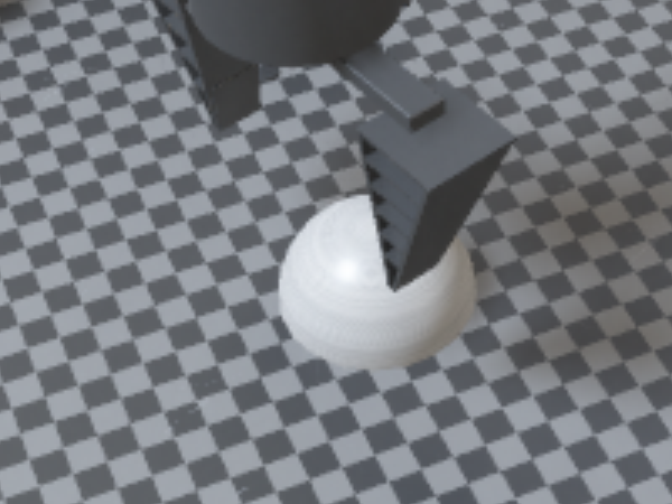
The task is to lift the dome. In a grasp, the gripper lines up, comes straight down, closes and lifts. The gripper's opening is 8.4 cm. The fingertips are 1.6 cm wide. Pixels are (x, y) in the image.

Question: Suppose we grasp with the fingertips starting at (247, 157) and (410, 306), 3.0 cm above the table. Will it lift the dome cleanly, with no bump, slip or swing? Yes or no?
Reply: No
